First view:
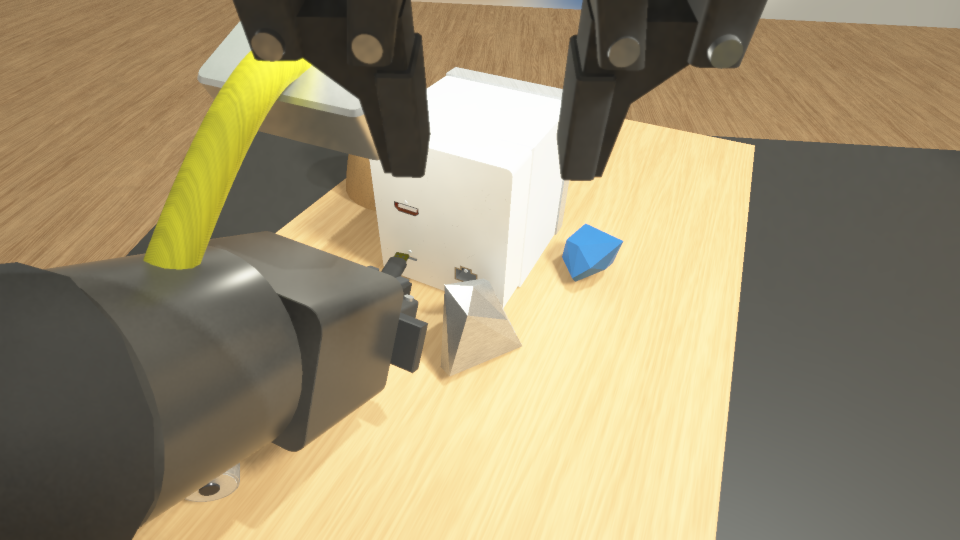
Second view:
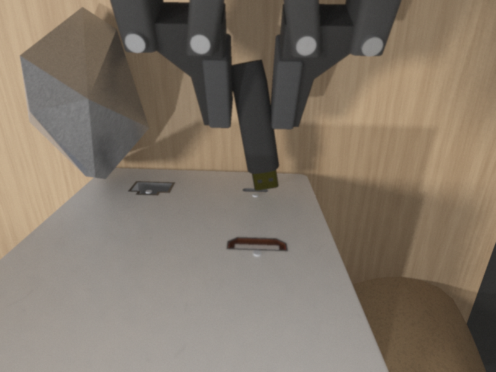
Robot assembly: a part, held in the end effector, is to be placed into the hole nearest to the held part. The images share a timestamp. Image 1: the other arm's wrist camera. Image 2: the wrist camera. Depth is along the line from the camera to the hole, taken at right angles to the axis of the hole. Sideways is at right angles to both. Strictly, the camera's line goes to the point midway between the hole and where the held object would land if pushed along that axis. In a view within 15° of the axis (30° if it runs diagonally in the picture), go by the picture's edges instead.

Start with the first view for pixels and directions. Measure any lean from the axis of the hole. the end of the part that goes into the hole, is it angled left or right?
left
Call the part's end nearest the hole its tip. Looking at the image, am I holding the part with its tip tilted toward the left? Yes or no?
Yes
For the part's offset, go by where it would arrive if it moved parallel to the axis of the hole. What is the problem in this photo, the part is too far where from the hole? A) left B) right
A
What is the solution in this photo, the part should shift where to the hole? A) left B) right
B
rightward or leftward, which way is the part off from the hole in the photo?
leftward
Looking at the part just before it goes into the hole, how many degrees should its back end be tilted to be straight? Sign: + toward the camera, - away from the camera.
-7°
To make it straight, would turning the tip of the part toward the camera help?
Yes
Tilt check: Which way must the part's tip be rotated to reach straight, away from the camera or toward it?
The tip must be rotated 7° toward the camera.
